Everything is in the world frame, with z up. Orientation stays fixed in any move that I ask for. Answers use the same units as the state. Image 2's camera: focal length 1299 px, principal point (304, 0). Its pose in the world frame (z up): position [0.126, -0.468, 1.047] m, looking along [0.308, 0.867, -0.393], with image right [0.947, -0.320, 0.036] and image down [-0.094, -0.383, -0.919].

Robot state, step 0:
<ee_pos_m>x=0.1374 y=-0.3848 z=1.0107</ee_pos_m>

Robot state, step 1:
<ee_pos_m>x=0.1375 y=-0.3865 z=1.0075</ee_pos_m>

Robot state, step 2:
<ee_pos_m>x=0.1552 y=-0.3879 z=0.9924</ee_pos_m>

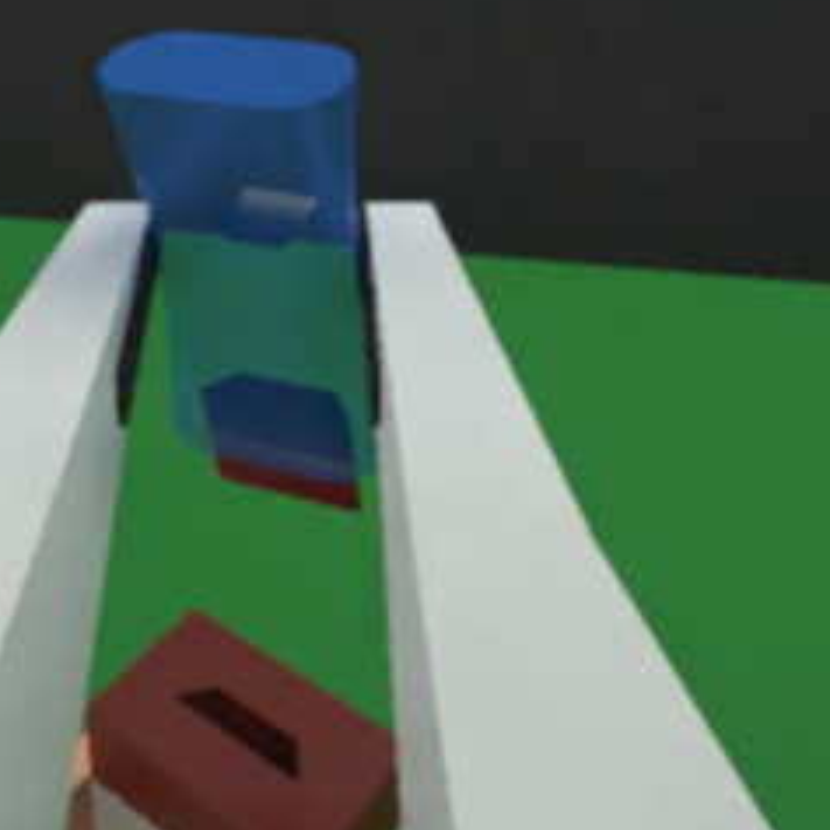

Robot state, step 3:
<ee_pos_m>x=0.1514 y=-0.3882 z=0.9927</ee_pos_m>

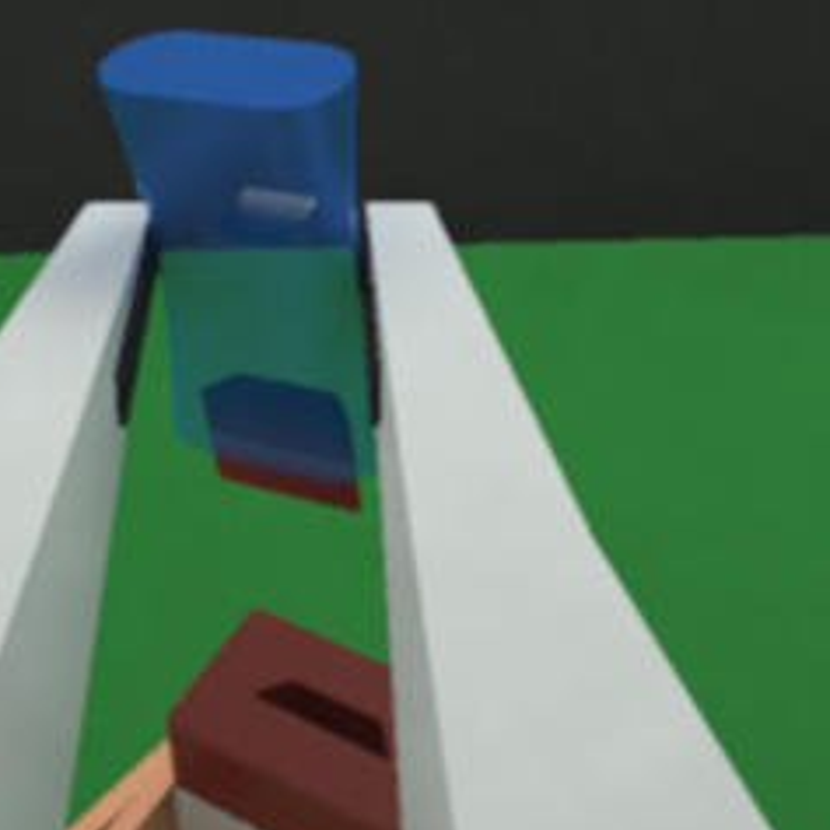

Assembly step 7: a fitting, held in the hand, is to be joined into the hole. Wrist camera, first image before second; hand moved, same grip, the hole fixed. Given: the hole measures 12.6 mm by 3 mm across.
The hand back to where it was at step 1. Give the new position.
x=0.1375 y=-0.3865 z=1.0075
